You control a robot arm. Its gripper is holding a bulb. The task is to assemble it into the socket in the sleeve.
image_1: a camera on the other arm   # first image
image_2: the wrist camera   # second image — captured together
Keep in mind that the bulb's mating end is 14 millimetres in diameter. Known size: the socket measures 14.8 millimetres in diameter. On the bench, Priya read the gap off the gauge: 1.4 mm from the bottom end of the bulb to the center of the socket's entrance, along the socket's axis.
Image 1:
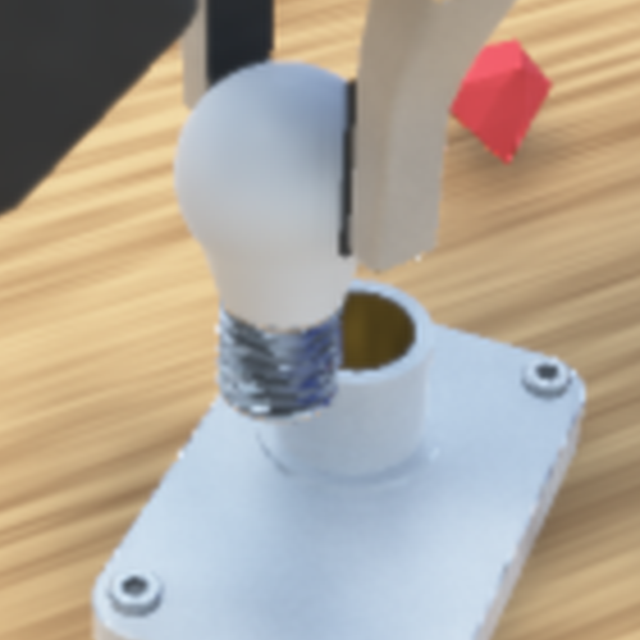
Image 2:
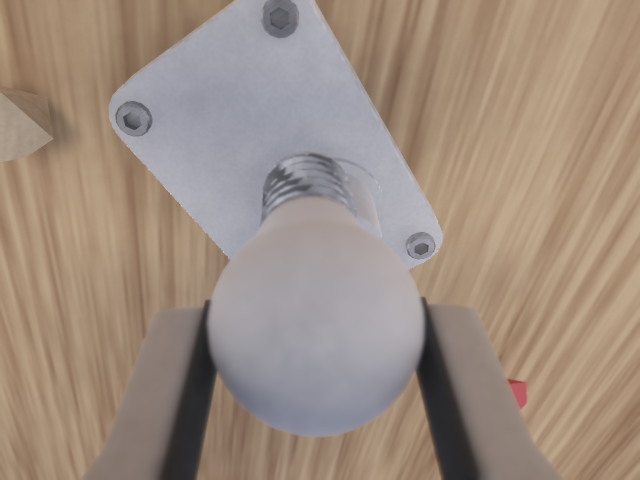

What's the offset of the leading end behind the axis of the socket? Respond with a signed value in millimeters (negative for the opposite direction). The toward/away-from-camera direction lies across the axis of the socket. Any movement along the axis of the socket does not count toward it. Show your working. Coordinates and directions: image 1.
Image 1: leading end at [277, 387], socket at [354, 329]
Image 2: leading end at [306, 189], socket at [332, 255]
Let g be the gap along the axis, d the offset away from image 1's camera, and s the offset to the right in image 1
s ≈ -8.7 mm
In image 1 it looks -7.0 mm out along the axis: 0.76 g + 0.66 d + 0.02 s = -7.0
In image 2 it looks -3.2 mm across the axis (right is positive): 0.75 d - 0.67 s = -3.2
Solving: g = 1.5 mm, d = -12.0 mm
So: -12.0
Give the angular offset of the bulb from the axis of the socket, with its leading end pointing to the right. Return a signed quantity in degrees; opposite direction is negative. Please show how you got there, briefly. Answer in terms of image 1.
Leading end at [277, 387]
30 mm back along its center line: [285, 165]
If it were straight, that would be at [282, 174]
The difference has a component of 2.8 px to the right
At about 9.64 px/mm, that's 2.8 / 9.64 = 0.3 mm
Its rear end leans asin(0.3 / 30) = 1° that way, so its leading end points to the left
So: -1
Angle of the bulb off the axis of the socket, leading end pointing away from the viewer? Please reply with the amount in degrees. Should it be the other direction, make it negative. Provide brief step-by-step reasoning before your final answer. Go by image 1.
Leading end at [277, 387]
30 mm back along its center line: [285, 165]
If it were straight, that would be at [282, 174]
The difference has a component of 8.8 px away from the viewer
At about 5.77 px/mm, that's 8.8 / 5.77 = 1.5 mm
Its rear end leans asin(1.5 / 30) = 3° that way, so its leading end points toward the viewer
So: -3
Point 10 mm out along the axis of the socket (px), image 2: [334, 292]
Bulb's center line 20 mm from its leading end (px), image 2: [312, 270]
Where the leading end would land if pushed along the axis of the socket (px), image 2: [306, 184]
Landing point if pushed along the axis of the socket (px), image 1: [277, 396]
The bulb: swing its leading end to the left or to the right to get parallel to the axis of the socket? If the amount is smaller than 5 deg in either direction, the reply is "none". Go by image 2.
none
